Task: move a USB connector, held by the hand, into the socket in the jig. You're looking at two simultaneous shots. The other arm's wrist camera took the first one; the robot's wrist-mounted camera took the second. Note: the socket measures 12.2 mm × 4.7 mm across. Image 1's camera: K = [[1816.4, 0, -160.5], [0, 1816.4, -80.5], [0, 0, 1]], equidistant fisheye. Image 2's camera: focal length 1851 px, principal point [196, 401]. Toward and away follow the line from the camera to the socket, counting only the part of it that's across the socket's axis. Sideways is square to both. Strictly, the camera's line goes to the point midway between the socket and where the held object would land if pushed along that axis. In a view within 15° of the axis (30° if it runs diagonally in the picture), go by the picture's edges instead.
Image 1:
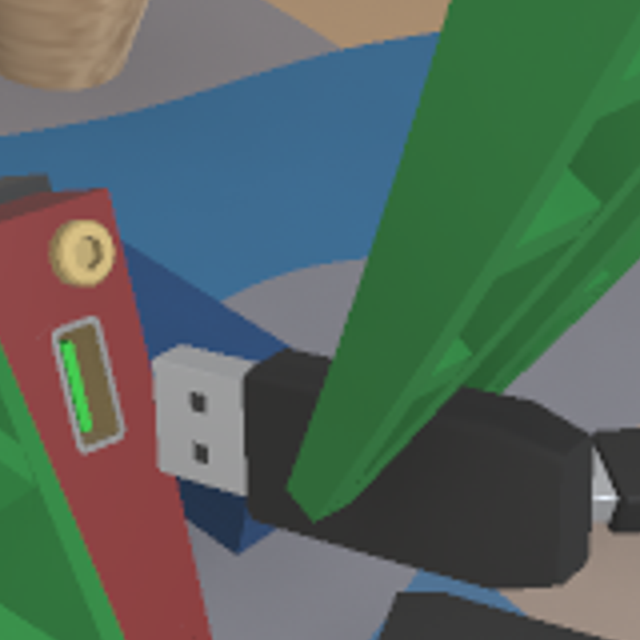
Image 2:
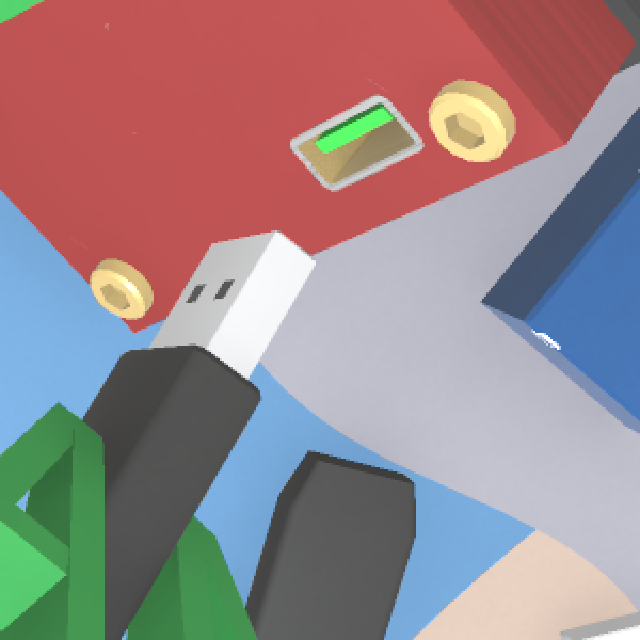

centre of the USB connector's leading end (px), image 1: [169, 407]
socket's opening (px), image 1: [88, 384]
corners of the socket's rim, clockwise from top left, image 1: [56, 335], [93, 321], [119, 432], [83, 447]
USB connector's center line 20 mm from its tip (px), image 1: [337, 452]
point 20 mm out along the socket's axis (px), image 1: [205, 395]
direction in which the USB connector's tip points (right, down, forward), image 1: [-0.63, -0.03, 0.77]
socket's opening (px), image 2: [355, 144]
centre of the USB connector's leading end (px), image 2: [264, 251]
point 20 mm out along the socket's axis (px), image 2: [235, 296]
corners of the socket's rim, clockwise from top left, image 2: [296, 146], [381, 101], [417, 143], [330, 185]
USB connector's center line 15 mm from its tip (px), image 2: [174, 401]
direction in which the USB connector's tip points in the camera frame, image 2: [0.50, -0.83, 0.25]
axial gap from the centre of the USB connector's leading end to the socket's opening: 14 mm
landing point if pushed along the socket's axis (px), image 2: [343, 149]
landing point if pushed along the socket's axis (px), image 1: [91, 399]
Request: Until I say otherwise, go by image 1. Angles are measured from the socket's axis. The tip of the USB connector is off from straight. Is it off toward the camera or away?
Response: toward
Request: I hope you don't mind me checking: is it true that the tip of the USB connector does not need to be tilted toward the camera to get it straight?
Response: Yes
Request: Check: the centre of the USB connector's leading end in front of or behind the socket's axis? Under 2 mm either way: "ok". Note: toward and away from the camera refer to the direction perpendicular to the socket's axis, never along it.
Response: ok
